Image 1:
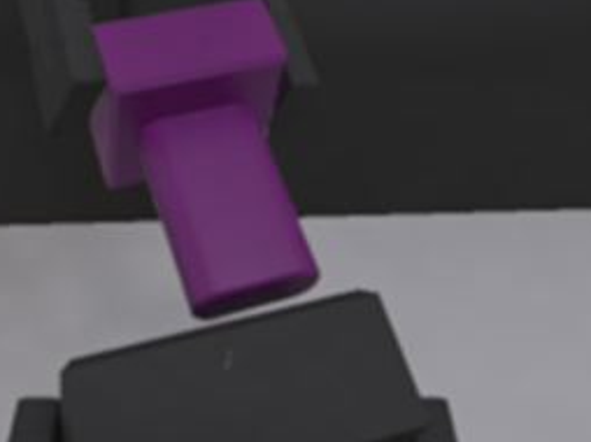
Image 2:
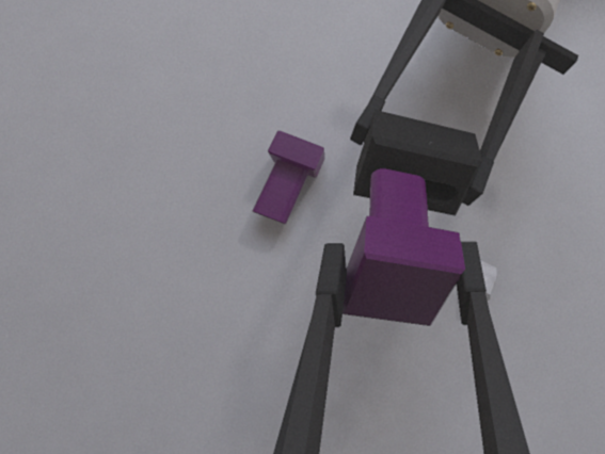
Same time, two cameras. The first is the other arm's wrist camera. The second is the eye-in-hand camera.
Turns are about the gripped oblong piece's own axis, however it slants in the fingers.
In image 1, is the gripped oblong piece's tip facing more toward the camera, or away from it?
toward
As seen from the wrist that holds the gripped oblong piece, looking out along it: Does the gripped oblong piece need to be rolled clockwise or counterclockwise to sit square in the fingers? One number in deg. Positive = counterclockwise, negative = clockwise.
17
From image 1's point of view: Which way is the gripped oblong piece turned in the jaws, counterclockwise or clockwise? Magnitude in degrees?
counterclockwise, 17°
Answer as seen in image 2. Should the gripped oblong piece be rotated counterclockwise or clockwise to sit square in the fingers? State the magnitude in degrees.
counterclockwise, 17°
